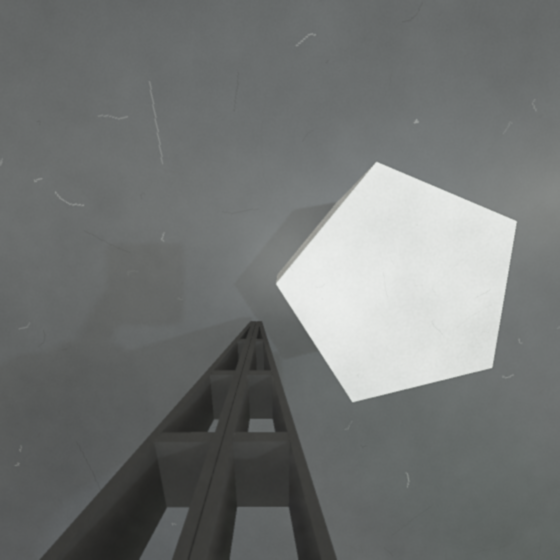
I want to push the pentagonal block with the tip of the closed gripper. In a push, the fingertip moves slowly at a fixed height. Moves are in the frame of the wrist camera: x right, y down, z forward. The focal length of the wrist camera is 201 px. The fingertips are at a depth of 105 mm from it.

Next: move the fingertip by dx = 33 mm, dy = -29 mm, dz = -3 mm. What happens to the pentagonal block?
It slides, and turns clockwise by about 15° (seen from above).
